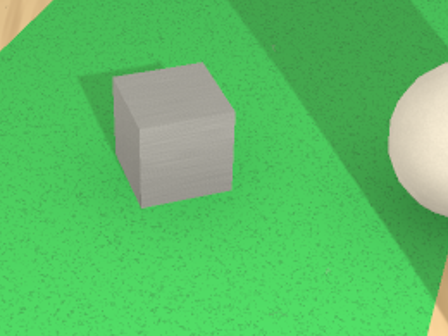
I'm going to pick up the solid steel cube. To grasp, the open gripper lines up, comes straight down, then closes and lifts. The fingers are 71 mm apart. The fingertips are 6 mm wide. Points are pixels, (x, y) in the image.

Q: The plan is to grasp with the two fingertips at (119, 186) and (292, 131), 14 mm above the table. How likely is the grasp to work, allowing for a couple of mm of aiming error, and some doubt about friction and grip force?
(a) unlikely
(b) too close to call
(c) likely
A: b
